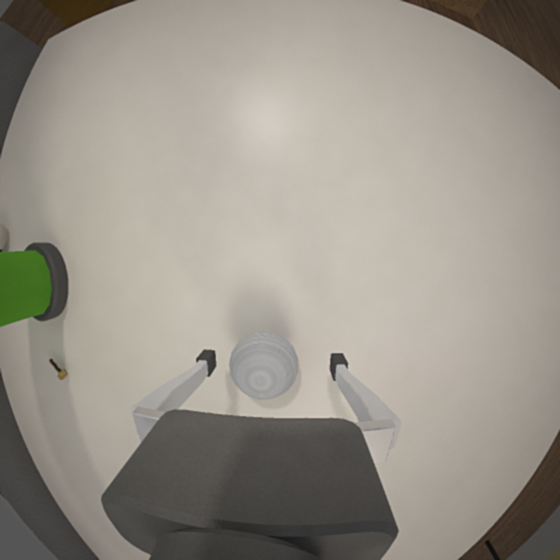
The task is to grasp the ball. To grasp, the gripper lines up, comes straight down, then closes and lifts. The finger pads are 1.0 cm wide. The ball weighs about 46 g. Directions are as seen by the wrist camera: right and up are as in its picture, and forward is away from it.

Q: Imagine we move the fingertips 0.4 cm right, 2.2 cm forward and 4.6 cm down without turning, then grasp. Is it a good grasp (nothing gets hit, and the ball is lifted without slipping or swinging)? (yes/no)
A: no
